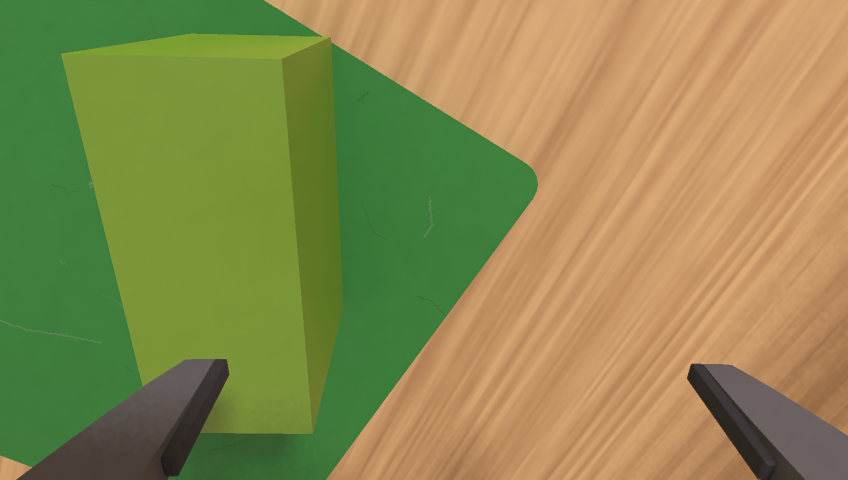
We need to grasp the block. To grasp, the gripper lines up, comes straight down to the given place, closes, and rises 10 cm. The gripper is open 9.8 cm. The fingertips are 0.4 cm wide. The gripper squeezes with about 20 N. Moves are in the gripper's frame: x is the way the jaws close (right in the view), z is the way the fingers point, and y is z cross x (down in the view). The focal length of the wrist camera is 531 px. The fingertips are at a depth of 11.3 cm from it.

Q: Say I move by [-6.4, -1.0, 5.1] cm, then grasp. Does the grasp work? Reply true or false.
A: true

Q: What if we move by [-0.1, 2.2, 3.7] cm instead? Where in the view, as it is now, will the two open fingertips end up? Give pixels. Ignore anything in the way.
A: [274, 348] and [608, 351]
